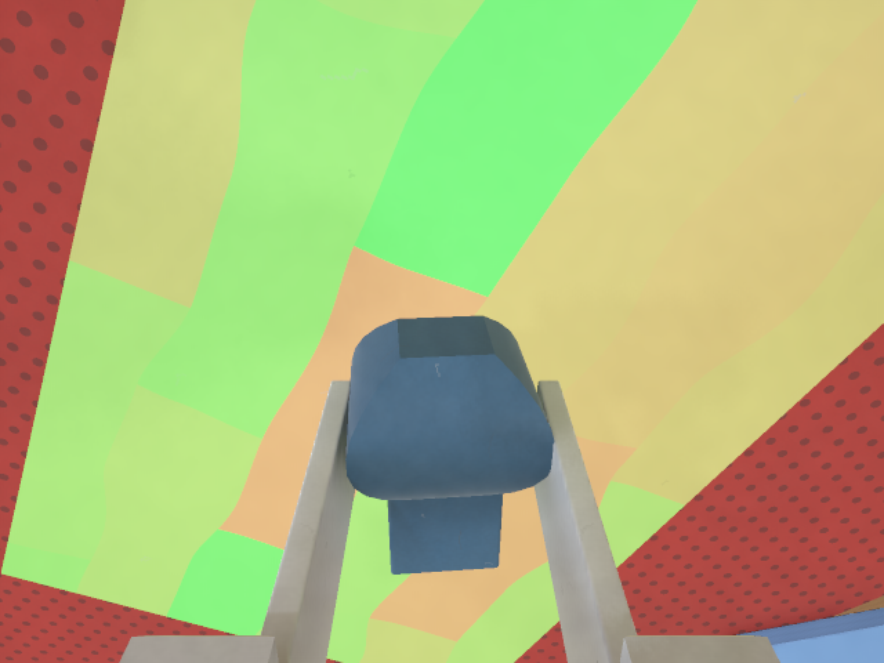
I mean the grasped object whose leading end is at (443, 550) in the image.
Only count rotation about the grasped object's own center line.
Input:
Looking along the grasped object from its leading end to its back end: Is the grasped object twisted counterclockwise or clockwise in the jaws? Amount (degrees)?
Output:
5 degrees clockwise
